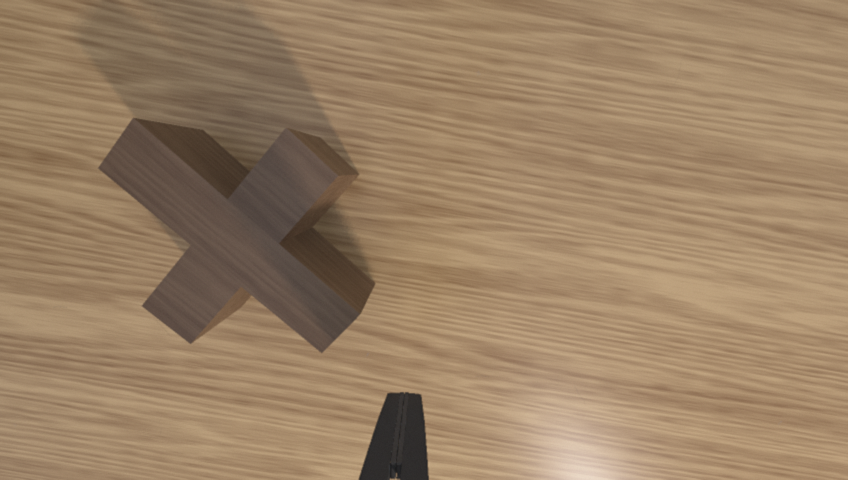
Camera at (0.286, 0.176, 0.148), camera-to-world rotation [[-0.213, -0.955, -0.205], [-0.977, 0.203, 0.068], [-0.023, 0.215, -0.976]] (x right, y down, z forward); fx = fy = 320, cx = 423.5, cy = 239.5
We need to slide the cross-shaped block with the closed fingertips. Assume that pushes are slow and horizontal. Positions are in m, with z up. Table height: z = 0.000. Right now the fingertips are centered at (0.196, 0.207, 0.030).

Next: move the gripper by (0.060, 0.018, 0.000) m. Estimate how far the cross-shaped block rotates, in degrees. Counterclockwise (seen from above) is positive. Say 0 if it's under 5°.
11
